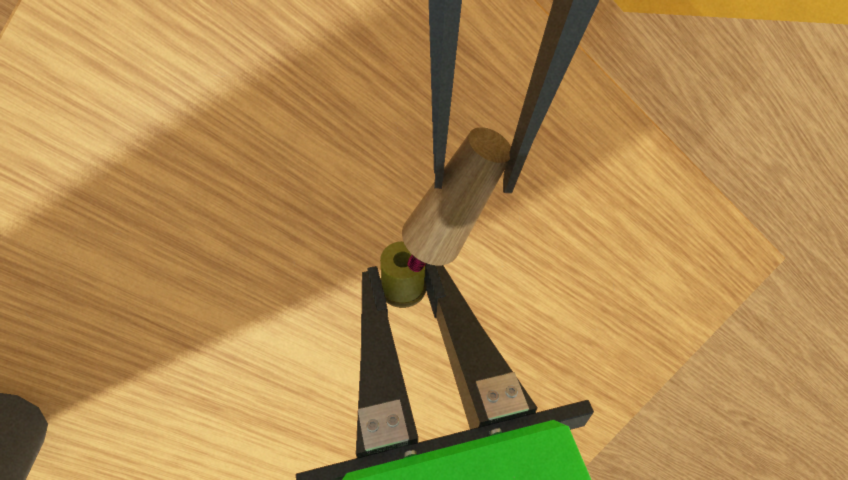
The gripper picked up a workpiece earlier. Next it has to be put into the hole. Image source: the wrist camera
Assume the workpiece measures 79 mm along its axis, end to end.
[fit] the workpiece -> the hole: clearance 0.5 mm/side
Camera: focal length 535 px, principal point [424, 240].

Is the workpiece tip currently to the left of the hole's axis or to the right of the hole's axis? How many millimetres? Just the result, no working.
5.8 mm right

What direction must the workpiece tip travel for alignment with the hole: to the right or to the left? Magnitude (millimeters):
5.8 mm left

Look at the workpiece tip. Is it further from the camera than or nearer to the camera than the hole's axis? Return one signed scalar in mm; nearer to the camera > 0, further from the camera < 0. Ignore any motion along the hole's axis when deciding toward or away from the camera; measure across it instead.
5.5

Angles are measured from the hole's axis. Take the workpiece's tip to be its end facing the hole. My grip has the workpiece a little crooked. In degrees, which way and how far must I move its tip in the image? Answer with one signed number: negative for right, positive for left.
-18°

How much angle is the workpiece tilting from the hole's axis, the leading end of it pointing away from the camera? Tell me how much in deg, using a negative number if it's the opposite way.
-1

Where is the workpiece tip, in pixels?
[415, 265]

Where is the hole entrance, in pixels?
[402, 259]

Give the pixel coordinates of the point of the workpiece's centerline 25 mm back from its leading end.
[434, 233]

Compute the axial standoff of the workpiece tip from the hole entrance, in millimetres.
3.6

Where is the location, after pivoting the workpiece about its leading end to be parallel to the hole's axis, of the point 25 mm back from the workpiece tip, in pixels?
[416, 232]

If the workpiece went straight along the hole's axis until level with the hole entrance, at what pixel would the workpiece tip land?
[414, 269]

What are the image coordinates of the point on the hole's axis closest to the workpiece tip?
[402, 255]
